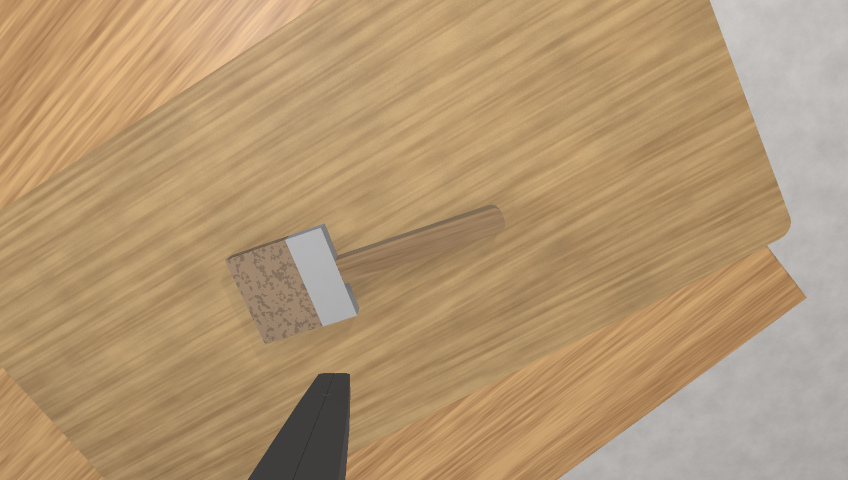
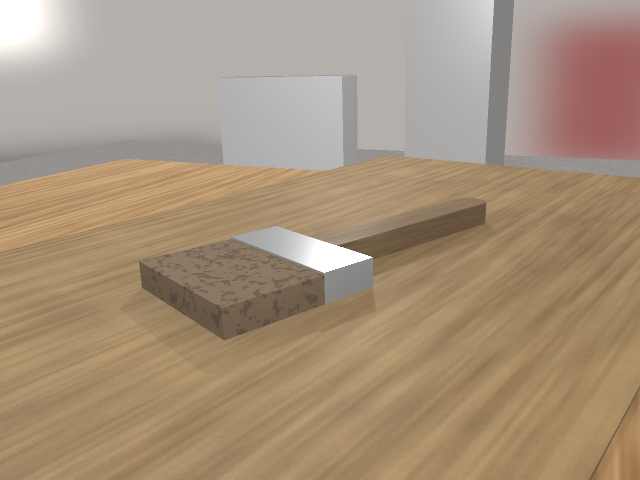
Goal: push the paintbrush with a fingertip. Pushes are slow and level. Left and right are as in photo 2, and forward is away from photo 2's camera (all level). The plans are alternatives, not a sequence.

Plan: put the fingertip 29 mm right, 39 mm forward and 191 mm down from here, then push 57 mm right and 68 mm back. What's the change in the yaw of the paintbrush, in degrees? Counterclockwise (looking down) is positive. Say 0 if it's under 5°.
-30

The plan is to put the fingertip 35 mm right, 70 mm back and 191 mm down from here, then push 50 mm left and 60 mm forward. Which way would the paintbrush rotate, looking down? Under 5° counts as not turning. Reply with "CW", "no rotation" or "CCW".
CCW

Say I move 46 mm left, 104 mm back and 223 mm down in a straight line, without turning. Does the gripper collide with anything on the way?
Yes.

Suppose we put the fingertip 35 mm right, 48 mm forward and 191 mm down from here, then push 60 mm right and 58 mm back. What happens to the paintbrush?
It slides, and turns clockwise by about 25° (seen from above).

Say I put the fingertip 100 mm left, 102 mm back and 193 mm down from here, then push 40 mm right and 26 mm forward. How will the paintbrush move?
It slides along with almost no turn.
